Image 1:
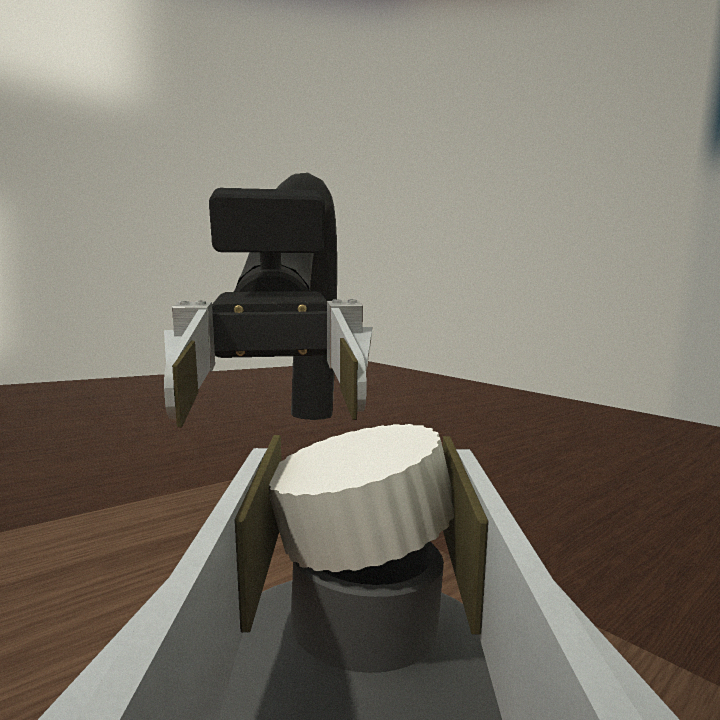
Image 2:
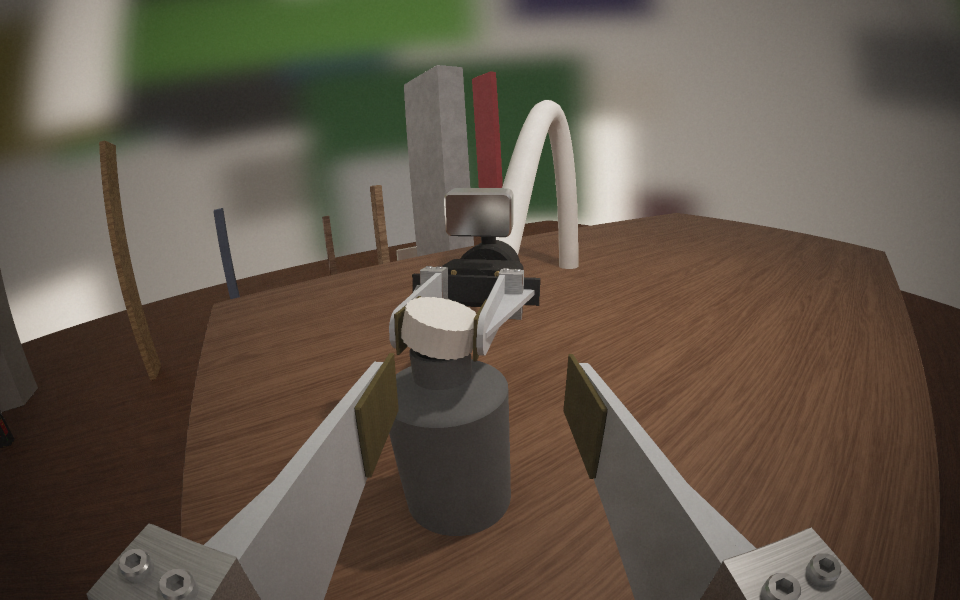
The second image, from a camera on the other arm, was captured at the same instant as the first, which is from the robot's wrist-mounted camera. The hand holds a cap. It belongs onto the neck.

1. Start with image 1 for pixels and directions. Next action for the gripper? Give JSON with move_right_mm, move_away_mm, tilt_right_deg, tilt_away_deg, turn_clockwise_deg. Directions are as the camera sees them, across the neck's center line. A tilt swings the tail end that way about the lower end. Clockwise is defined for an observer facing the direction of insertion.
{"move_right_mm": 0.2, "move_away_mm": -2.2, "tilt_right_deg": 17, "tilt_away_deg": 2, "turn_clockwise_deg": 0}
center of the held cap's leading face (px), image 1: (369, 521)
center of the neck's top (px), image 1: (368, 551)
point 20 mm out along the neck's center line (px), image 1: (374, 462)
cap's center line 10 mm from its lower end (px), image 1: (358, 479)
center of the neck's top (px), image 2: (439, 347)
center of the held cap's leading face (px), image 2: (437, 339)
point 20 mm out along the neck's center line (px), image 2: (435, 312)
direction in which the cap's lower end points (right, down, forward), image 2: [-0.24, 0.91, 0.35]
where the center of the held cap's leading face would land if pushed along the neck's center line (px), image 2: (438, 349)
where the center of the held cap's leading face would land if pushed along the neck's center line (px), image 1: (367, 546)

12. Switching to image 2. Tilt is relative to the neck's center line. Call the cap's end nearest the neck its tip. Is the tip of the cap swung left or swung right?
It's swung left.

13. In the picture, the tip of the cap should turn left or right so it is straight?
right
